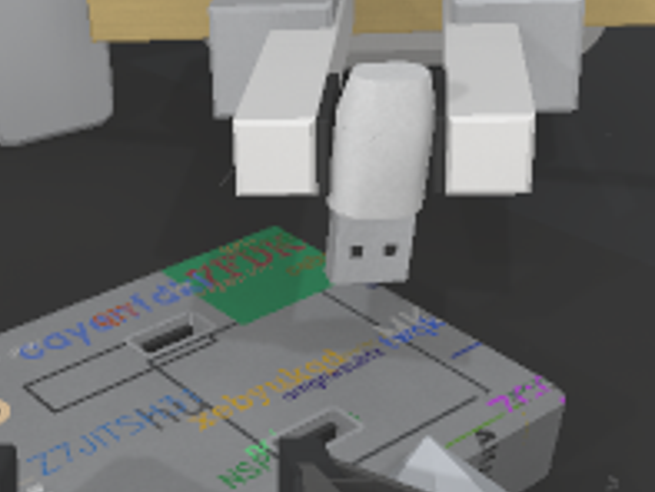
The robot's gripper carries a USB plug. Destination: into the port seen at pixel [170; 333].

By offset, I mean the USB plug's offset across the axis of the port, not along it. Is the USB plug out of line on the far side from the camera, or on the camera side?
On the far side from the camera, 4 mm.

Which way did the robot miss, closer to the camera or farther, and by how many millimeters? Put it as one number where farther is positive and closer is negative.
+4 mm

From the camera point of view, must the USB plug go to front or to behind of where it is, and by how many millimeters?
To front, 4 mm

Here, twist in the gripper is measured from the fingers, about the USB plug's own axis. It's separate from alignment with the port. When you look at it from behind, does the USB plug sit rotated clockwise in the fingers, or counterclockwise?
counterclockwise

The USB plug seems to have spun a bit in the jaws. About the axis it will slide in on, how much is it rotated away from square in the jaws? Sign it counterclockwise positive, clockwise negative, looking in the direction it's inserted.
18°

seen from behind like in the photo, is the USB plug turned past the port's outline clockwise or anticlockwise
clockwise

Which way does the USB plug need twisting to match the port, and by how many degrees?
Counterclockwise, 30°

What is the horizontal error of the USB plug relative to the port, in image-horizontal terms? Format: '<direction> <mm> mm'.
right 30 mm

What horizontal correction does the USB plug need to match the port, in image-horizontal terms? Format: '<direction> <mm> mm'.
left 30 mm

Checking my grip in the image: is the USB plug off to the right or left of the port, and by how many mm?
Right, 30 mm
